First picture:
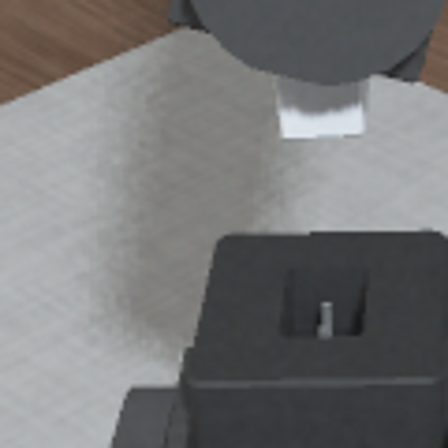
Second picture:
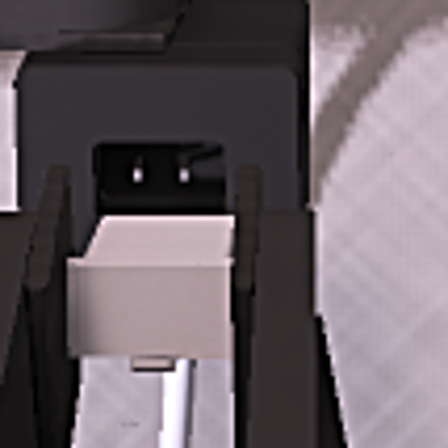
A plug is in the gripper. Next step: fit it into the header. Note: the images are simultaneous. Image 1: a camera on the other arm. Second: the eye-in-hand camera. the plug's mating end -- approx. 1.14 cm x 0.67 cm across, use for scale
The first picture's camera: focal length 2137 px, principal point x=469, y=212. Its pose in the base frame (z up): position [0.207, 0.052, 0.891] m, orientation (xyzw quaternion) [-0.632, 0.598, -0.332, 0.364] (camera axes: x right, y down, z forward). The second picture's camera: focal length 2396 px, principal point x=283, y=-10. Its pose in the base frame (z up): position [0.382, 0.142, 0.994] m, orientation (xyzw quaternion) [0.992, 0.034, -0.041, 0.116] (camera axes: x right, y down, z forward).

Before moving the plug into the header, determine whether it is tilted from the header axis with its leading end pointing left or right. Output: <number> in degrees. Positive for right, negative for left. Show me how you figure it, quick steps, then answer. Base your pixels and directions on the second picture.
Leading end at x=170, y=254
10 mm back along its center line: x=158, y=290
If it were straight, that would be at x=160, y=297
The difference has a component of 3.5 px left
At about 12.8 px/mm, that's 3.5 / 12.8 = 0.3 mm
Its tail end leans asin(0.3 / 10) = 2° that way, so its leading end points right
Answer: +2
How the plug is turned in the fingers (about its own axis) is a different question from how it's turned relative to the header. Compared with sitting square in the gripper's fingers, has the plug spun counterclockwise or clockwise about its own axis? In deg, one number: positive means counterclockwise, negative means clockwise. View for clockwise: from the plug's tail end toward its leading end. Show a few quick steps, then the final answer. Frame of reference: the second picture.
Across its leading end, its midline runs from x=101, y=253 to x=239, y=254
Square in the fingers, that would run from x=101, y=253 to x=239, y=254
So it's rolled about 0°
Answer: 0
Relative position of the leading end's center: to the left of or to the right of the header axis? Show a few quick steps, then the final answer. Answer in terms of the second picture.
Leading end at x=170, y=254, header at x=159, y=180
Gap along the axis ≈ 16.9 mm
Pushed straight in, it lands at x=185, y=190
Its miss has a component of 28.0 px right
Scale that way ≈ 11.23 px/mm
Offset = 28.0 / 11.23 = 2.5 mm
Answer: Right
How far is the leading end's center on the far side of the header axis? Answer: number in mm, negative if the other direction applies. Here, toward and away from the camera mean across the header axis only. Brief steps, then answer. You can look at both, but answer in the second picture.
The second picture: leading end at x=170, y=254, header at x=159, y=180
The first picture: leading end at x=327, y=109, header at x=324, y=301
Let g be the gap along the axis, d the offset away from the second picture's camera, and s the offset to the right in the second picture
s ≈ 2.5 mm
In the second picture it looks 5.5 mm out along the axis: 0.31 g + 0.95 d - 0.02 s = 5.5
In the first picture it looks 15.7 mm out along the axis: 0.87 g - 0.17 d + 0.47 s = 15.7
Solving: g = 16.8 mm, d = 0.4 mm
Answer: +0.4
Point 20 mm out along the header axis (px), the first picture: x=311, y=85
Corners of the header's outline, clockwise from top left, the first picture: x=287, y=267, x=368, y=266, x=363, y=336, x=277, y=337
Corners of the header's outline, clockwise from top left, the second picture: x=92, y=141, x=224, y=142, x=225, y=218, x=94, y=218
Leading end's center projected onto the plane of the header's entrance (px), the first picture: x=337, y=287
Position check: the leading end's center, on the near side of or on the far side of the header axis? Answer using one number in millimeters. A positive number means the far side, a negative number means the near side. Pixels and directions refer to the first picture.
+2.2
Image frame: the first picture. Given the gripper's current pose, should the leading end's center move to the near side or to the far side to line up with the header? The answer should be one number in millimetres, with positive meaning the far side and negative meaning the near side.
-2.2
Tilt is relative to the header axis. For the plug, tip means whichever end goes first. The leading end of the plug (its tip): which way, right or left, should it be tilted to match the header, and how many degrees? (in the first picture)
Left, 3°
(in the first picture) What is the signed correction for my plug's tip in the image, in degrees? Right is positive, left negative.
-3°
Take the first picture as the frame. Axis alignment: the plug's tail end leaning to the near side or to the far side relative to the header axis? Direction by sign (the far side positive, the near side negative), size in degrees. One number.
0
